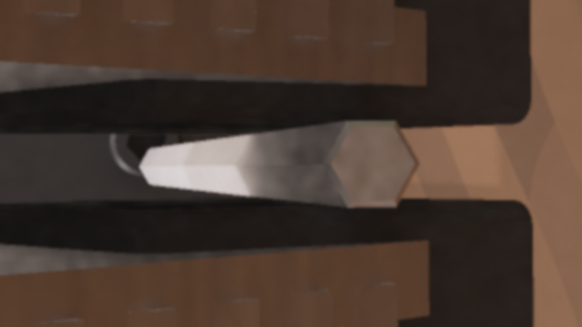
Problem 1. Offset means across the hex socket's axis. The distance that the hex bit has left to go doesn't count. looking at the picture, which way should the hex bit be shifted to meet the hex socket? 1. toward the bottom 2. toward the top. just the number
2

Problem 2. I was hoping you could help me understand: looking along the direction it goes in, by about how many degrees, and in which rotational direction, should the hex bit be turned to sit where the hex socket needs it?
13° counterclockwise
